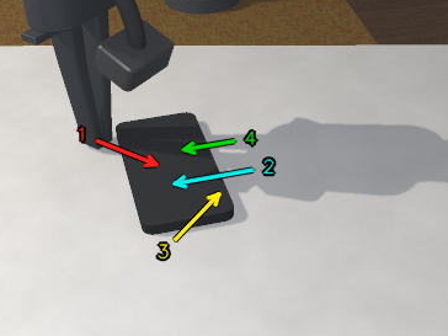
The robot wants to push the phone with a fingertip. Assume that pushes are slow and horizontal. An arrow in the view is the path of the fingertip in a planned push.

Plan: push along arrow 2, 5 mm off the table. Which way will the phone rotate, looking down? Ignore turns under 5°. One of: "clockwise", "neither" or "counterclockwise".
clockwise

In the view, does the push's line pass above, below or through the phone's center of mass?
Below it

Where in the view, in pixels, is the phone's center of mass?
[170, 168]

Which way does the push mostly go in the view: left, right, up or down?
left
